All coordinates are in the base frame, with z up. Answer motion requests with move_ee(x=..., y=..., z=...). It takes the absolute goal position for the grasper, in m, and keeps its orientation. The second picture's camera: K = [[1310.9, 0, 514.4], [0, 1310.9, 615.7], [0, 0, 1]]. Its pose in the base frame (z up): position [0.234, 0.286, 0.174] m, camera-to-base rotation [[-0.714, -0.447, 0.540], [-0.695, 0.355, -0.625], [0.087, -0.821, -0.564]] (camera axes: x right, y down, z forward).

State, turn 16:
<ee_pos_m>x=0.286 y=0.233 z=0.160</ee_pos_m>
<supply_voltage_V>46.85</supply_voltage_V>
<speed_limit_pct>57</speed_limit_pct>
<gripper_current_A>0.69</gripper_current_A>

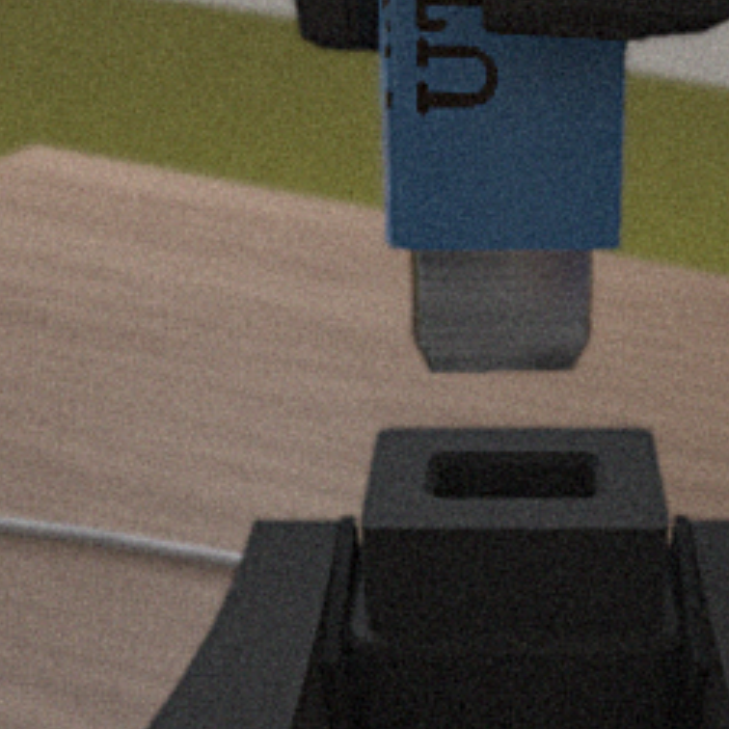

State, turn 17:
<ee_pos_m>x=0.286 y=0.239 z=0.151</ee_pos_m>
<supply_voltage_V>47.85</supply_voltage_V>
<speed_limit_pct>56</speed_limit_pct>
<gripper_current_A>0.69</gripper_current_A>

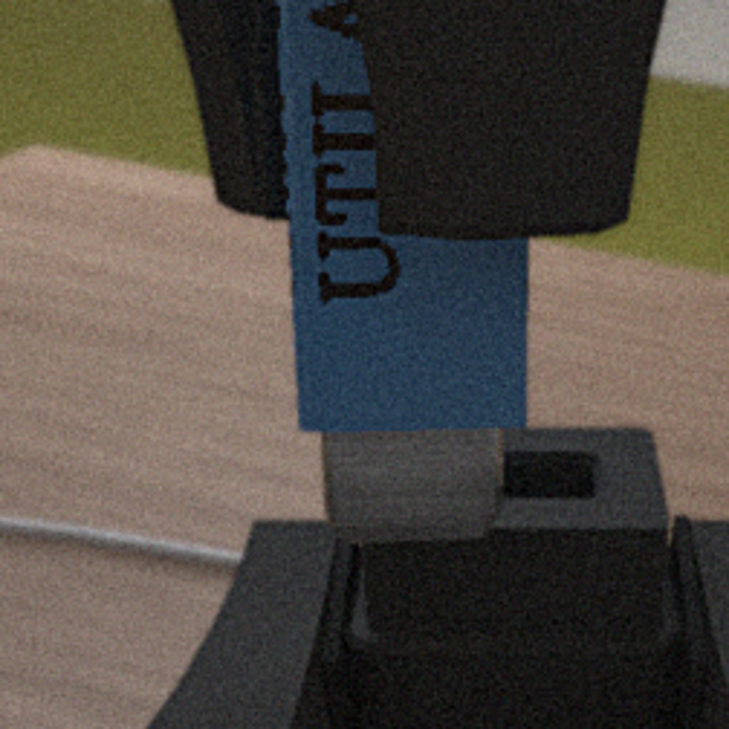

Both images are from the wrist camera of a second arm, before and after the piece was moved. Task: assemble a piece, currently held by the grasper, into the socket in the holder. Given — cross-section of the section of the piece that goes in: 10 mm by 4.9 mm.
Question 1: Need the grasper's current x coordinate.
0.286 m
